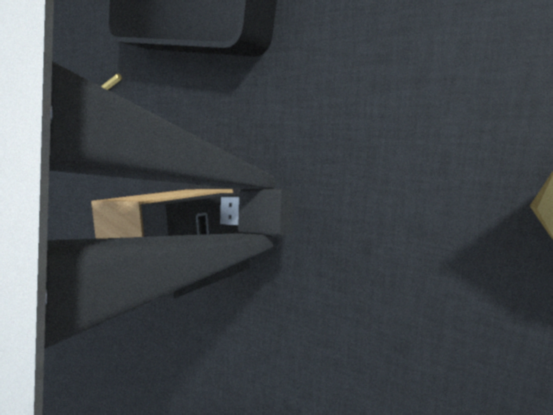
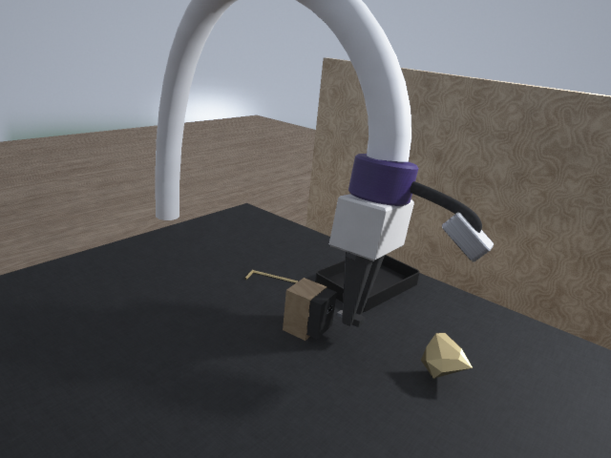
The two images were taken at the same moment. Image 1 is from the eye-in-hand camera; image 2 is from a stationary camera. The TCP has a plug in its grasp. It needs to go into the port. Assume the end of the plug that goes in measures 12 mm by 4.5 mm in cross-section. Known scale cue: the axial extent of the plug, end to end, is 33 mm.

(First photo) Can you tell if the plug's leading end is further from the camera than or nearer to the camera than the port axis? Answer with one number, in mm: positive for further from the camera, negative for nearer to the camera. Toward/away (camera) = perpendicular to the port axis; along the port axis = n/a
3.3

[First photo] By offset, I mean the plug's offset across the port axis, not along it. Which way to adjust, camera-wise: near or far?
Near.
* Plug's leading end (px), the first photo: (223, 210)
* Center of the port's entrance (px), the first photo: (202, 229)
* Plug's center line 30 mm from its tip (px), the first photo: (279, 212)
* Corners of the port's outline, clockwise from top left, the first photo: (197, 216), (205, 214), (207, 241), (199, 243)
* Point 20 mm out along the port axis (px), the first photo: (236, 231)
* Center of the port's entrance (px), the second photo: (330, 309)
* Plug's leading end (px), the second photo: (338, 312)
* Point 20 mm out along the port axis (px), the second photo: (343, 315)
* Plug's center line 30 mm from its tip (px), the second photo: (359, 321)
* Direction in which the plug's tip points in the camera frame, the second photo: [-0.84, -0.28, 0.47]
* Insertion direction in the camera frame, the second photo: [-0.84, -0.28, 0.47]
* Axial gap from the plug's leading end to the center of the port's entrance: 9.2 mm
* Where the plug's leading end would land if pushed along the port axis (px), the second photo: (332, 310)
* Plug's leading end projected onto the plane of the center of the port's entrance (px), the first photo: (208, 210)
